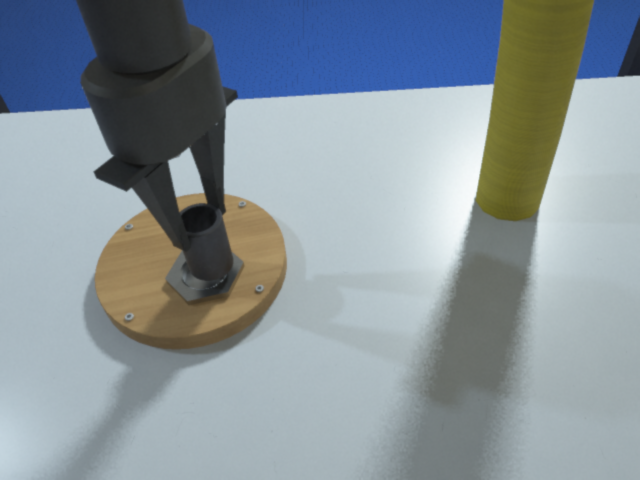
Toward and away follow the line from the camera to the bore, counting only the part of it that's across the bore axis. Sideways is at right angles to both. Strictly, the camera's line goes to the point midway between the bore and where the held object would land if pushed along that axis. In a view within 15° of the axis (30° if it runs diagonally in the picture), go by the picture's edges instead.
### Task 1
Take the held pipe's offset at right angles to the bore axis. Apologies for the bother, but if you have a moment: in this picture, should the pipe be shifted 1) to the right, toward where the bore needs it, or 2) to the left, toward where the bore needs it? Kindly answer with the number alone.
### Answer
2
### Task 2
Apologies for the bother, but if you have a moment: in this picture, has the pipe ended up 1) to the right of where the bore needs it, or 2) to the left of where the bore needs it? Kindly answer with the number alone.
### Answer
1
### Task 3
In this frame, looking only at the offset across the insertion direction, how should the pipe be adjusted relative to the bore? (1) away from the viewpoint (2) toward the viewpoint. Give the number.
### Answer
1
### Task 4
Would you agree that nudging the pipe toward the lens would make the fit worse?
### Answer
Yes
